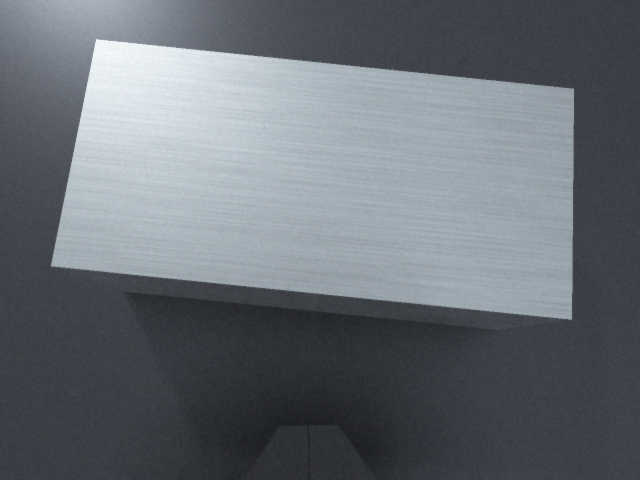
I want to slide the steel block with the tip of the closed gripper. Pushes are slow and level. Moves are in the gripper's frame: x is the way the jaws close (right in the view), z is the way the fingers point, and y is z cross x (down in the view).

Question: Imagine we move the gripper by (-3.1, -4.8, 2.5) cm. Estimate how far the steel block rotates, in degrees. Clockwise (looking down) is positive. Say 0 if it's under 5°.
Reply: 28

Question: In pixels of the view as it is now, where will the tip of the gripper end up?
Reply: (146, 163)
